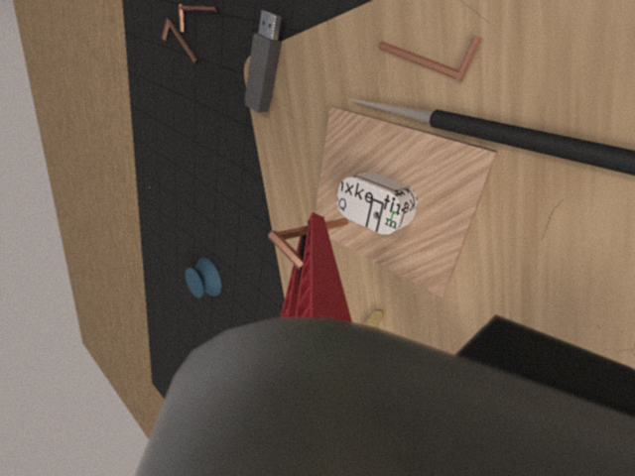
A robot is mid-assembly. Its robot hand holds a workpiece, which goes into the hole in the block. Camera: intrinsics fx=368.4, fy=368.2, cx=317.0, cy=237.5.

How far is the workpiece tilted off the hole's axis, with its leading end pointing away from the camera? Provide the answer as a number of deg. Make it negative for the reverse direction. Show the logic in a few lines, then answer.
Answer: Leading end at (345, 221)
30 mm back along its center line: (298, 232)
If it were straight, that would be at (296, 241)
The difference has a component of 5.3 px nearer to the camera
At about 1.83 px/mm, that's 5.3 / 1.83 = 2.9 mm
Its back end leans asin(2.9 / 30) = 6° that way, so its leading end points further from the camera
Answer: 6

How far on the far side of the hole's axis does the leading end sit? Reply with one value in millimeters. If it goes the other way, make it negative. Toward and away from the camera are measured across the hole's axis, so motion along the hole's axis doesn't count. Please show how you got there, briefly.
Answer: Leading end at (345, 221), hole at (375, 215)
Gap along the axis ≈ 24.8 mm
Pushed straight in, it lands at (377, 208)
Its miss has a component of 4.2 px nearer to the camera
Scale that way ≈ 1.74 px/mm
Offset = 4.2 / 1.74 = 2.4 mm
Answer: -2.4

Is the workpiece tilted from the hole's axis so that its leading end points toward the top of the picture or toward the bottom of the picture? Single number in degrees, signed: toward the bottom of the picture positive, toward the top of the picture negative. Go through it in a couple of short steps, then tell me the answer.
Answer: Leading end at (345, 221)
30 mm back along its center line: (298, 232)
If it were straight, that would be at (296, 241)
The difference has a component of 7.7 px toward the top of the picture
At about 2.74 px/mm, that's 7.7 / 2.74 = 2.8 mm
Its back end leans asin(2.8 / 30) = 5° that way, so its leading end points toward the bottom of the picture
Answer: 5

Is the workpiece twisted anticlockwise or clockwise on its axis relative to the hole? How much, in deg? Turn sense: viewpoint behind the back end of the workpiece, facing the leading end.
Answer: Hard to tell from this view: probably between 40° clockwise and 1° clockwise. A closer look or another angle would help.

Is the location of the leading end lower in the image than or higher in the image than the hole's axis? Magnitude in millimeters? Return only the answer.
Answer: higher, 2.6 mm

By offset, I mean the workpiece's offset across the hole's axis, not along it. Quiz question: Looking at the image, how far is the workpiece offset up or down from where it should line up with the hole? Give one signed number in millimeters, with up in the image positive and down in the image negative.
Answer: +2.6 mm

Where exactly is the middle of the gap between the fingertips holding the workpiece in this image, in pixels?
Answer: (311, 226)

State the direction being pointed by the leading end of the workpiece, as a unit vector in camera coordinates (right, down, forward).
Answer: [0.63, -0.16, 0.76]

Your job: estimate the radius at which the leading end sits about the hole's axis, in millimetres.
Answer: 3.6 mm
